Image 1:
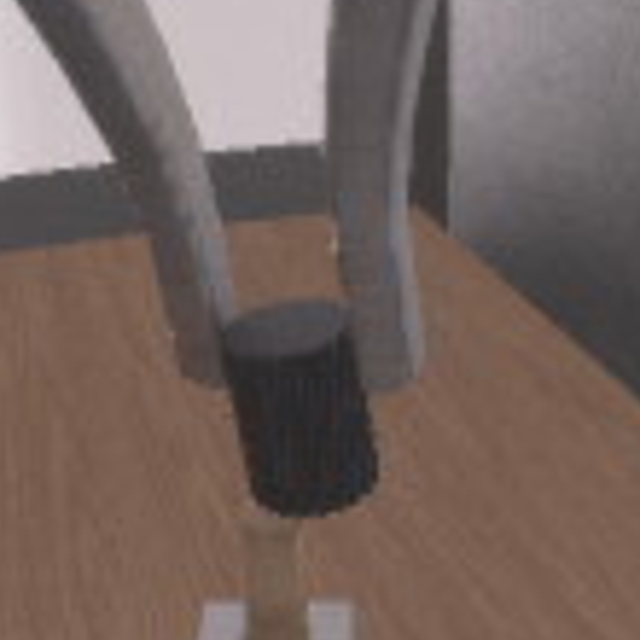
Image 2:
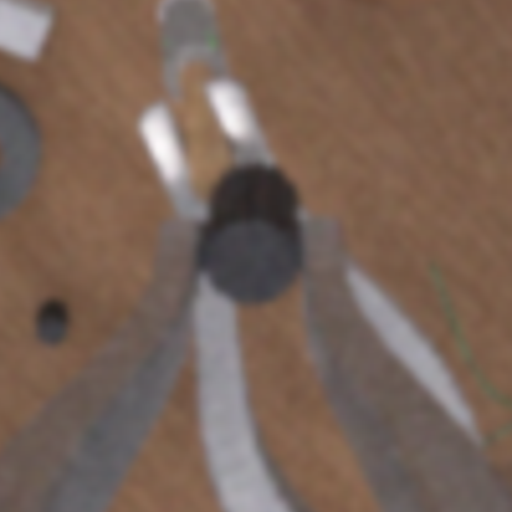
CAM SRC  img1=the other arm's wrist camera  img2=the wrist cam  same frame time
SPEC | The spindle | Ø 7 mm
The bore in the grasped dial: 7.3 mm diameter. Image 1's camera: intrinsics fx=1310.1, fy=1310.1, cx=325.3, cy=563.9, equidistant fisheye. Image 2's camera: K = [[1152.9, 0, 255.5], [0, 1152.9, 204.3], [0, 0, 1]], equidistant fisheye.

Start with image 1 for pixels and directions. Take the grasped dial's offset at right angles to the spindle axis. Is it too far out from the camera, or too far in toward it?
Too far in toward the camera, 3.4 mm.

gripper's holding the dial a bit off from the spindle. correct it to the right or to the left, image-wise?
to the left

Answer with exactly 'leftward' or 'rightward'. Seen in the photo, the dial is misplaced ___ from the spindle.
rightward

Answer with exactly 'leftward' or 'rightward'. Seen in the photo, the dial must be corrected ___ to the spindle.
leftward

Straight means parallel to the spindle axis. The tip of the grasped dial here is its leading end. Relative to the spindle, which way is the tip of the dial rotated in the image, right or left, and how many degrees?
Right, 8 degrees
